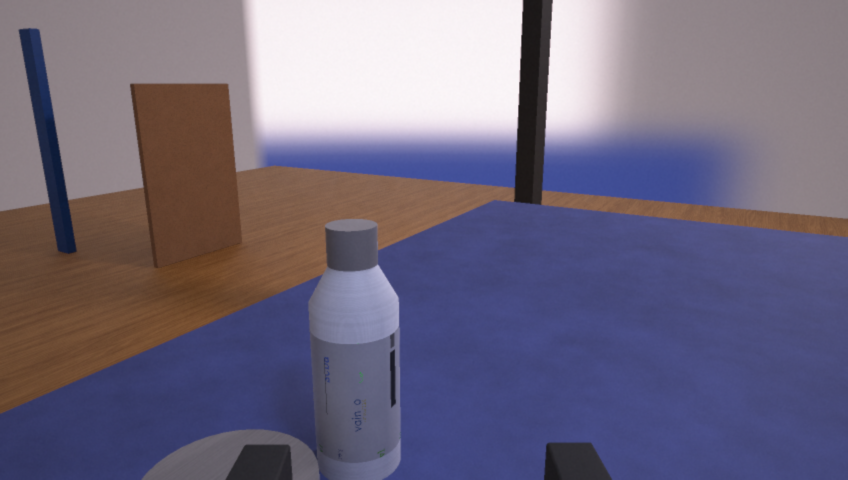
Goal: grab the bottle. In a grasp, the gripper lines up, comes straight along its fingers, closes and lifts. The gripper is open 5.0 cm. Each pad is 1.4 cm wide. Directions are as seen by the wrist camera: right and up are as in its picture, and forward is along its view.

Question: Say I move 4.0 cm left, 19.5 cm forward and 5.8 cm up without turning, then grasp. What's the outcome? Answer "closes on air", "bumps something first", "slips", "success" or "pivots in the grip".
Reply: success

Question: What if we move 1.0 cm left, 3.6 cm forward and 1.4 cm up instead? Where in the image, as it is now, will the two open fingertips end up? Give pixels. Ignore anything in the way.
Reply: (286, 365) and (476, 364)

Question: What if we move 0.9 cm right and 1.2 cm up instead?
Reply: (339, 414) and (590, 413)

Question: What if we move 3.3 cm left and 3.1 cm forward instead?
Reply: (191, 424) and (389, 423)

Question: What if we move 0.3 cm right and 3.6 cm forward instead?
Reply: (334, 418) and (524, 416)

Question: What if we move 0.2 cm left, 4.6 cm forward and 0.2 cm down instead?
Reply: (322, 415) and (501, 414)

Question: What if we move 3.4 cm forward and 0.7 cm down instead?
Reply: (323, 448) and (516, 447)

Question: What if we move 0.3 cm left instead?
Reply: (278, 475) and (530, 473)
